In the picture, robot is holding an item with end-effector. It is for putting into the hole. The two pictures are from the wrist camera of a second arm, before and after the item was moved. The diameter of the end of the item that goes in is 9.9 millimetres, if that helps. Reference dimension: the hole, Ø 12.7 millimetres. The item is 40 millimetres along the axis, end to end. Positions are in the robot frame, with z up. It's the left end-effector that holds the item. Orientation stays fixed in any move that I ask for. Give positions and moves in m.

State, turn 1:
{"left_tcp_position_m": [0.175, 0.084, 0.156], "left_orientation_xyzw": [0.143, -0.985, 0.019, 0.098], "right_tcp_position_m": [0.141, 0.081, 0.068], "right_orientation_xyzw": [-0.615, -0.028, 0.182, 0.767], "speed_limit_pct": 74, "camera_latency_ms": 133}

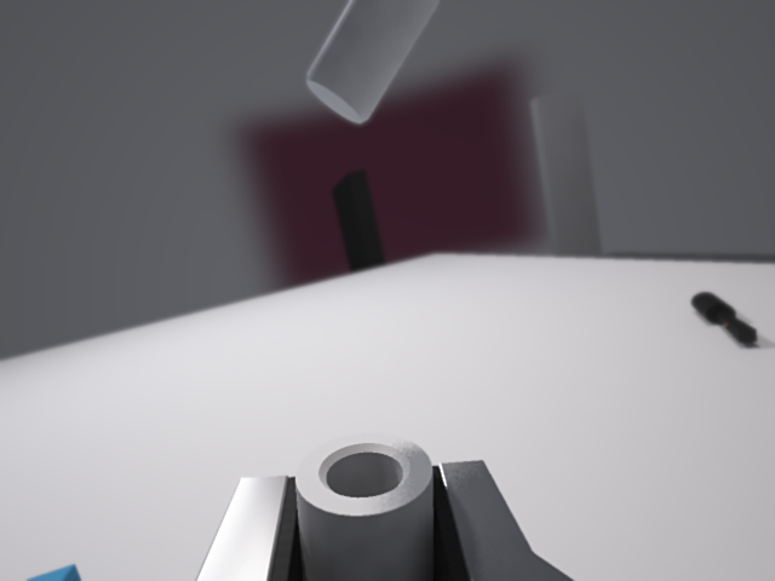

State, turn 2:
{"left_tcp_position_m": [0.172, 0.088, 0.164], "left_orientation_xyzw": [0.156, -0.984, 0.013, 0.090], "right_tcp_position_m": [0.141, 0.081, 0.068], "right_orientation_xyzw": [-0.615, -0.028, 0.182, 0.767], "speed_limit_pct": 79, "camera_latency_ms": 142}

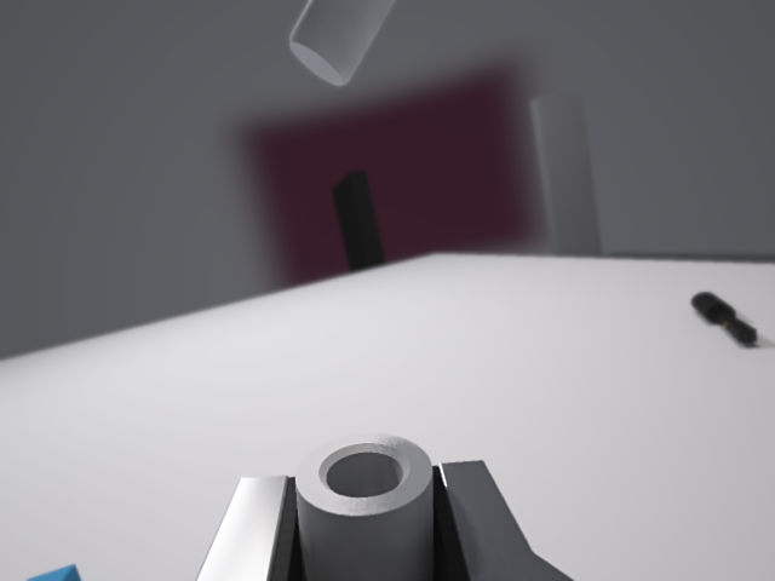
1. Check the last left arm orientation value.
[0.156, -0.984, 0.013, 0.090]

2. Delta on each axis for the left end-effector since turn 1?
[-0.003, 0.004, 0.008]
